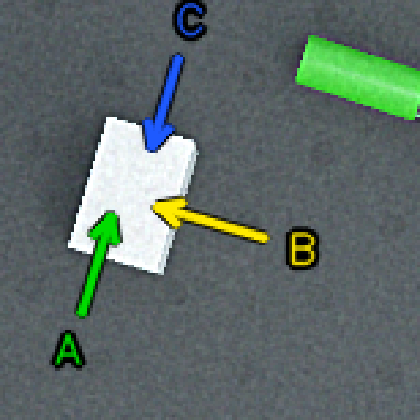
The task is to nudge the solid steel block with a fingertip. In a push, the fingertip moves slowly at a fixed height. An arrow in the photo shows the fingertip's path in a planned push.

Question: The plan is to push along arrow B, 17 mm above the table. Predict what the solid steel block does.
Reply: It slides along with almost no turn.

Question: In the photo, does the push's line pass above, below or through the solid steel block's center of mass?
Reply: Through it

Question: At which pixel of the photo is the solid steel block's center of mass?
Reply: [135, 198]

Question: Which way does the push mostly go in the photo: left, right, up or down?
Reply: left

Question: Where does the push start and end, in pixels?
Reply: From [264, 237] to [158, 207]
